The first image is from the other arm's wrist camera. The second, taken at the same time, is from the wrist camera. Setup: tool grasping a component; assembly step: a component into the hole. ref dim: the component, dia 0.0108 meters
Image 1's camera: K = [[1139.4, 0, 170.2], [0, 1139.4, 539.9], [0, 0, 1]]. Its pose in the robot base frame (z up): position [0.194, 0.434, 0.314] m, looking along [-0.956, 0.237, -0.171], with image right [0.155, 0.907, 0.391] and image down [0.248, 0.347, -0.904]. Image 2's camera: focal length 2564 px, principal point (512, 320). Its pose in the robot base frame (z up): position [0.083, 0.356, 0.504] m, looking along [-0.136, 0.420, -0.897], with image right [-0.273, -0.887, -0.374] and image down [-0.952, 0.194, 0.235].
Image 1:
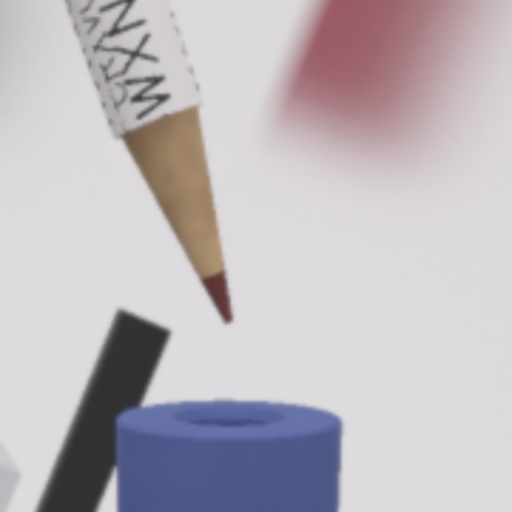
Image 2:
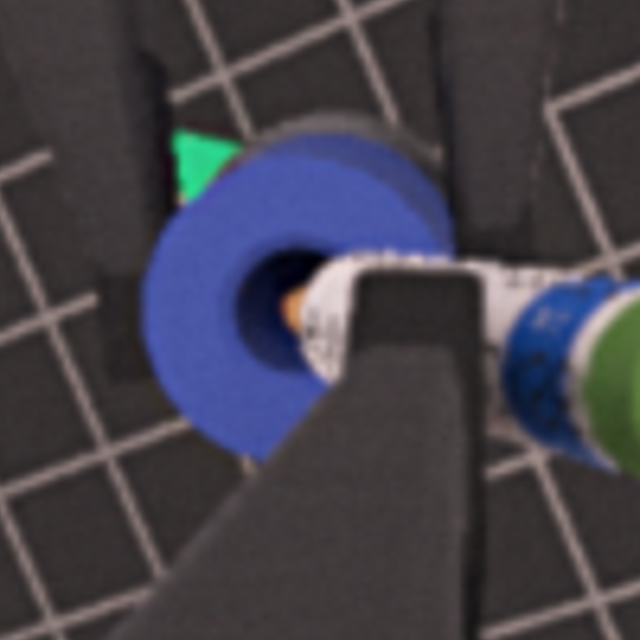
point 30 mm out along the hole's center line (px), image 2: (267, 360)

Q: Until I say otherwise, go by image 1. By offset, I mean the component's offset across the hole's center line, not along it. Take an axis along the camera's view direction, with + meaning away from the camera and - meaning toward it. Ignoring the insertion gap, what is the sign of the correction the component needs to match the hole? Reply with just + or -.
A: +

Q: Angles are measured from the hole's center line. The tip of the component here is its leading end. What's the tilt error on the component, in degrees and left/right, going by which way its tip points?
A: 20° right

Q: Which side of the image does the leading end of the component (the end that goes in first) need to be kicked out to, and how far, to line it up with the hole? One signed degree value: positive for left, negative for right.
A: 20°
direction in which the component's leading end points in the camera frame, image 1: [0.35, 0.90, 0.27]
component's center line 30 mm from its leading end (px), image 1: (140, 67)
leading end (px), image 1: (229, 322)
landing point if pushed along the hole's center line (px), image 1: (227, 419)
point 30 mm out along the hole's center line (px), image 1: (232, 159)
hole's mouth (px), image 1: (228, 416)

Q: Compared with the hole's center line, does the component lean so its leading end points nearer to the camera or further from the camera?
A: further

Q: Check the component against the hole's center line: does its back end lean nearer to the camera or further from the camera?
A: nearer
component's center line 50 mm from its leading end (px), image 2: (485, 347)
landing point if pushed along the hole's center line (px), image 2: (296, 291)
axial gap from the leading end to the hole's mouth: 11.5 mm

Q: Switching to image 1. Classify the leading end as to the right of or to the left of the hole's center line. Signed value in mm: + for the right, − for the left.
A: -0.1

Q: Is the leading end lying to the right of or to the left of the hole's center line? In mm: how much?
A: left, 0.1 mm
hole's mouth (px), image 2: (297, 313)
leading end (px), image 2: (286, 306)

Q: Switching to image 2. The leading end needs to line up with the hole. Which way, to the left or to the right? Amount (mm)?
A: 0.0 mm
